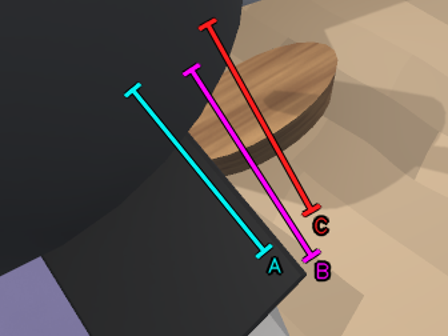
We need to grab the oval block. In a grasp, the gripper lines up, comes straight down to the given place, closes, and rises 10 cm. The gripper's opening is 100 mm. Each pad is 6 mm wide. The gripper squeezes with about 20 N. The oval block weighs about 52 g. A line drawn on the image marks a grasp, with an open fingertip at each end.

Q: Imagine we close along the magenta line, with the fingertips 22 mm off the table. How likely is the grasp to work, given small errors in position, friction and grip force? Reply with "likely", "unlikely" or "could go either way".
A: likely
